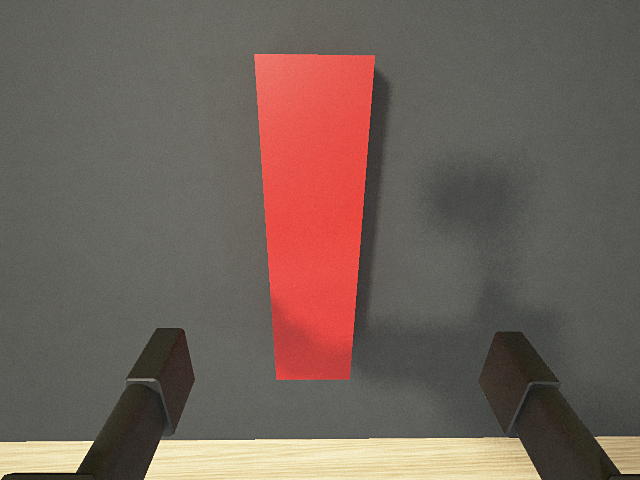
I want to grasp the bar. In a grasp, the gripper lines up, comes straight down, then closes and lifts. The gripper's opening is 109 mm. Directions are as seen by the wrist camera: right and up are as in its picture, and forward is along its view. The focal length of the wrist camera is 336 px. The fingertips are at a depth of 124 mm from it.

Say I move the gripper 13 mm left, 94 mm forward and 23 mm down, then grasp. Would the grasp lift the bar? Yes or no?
Yes

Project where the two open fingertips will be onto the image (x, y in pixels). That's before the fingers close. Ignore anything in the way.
[226, 341] and [394, 343]
